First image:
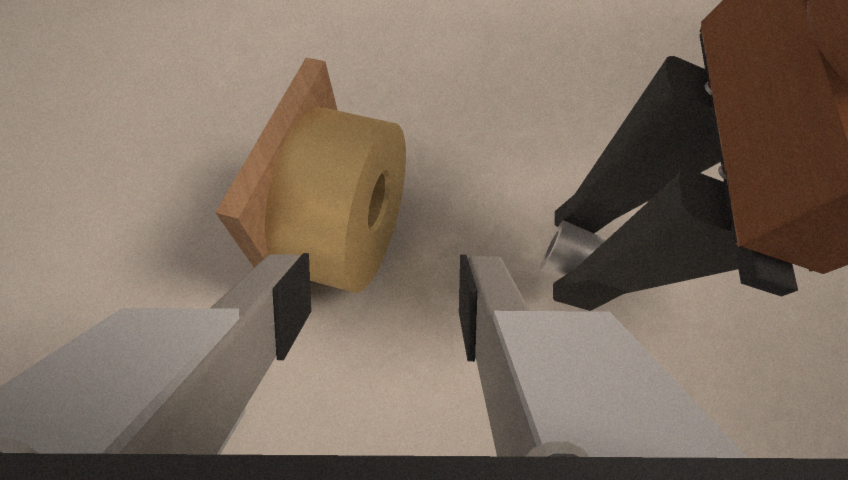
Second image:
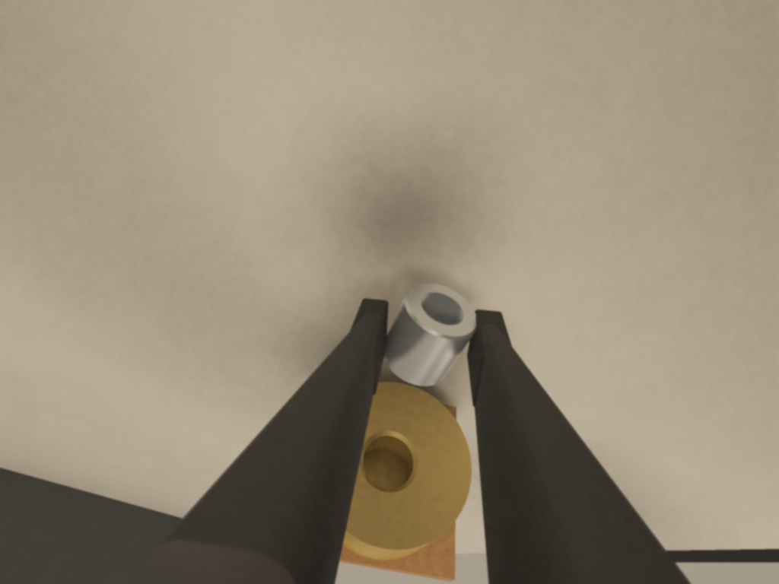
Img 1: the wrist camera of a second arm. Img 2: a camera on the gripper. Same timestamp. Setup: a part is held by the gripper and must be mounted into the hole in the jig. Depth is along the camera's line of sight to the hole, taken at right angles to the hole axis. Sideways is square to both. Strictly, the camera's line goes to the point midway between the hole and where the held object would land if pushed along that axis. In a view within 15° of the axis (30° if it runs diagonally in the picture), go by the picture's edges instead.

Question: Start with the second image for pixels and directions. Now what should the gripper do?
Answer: Tilt the part's rear end 4° to the left and 10° nearer to the camera, pivoting on its leading end. Shift the part 8.2 mm to the right and 8.3 mm nearer to the camera. Then slide it straight in.
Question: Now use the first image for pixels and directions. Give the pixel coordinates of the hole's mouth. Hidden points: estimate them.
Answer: (379, 201)
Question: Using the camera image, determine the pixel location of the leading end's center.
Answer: (551, 245)
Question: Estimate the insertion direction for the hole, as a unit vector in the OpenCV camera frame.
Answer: [-0.95, -0.24, 0.17]
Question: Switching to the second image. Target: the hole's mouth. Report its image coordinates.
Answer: (389, 460)
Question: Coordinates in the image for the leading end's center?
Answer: (415, 356)
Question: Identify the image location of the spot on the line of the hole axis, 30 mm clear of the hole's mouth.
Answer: (400, 438)
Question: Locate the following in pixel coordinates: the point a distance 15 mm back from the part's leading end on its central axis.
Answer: (430, 329)
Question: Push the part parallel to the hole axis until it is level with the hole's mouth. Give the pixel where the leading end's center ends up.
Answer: (381, 437)
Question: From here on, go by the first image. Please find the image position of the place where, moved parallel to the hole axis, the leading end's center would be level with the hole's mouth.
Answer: (385, 204)
